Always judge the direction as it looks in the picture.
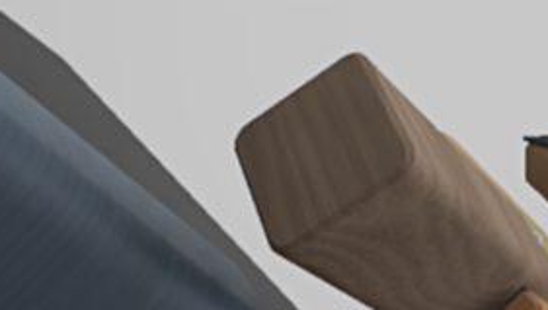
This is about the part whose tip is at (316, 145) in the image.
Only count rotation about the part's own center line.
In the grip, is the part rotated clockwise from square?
yes
